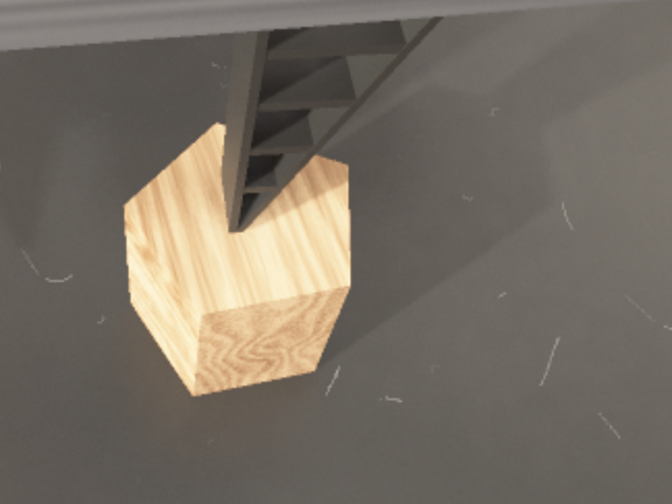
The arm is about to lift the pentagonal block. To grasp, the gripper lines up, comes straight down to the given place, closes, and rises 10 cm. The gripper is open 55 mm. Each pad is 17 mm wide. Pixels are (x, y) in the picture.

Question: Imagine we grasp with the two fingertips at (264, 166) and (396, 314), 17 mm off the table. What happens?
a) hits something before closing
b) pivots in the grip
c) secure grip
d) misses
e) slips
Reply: e
